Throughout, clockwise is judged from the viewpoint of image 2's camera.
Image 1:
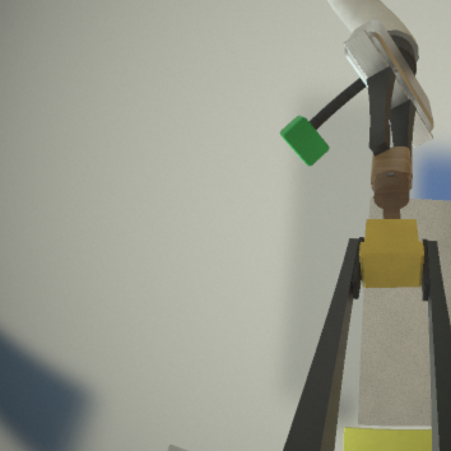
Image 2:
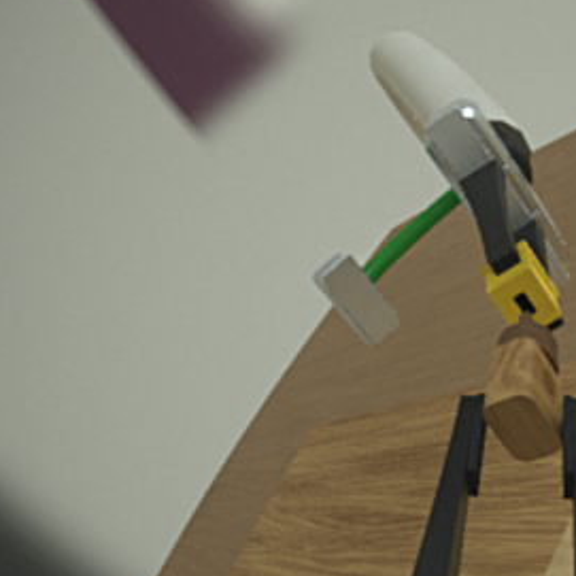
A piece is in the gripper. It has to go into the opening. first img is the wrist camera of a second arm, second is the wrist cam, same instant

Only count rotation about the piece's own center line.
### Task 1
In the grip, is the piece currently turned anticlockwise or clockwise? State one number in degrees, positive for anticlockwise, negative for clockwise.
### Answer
27.4

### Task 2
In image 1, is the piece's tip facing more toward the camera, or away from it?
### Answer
toward
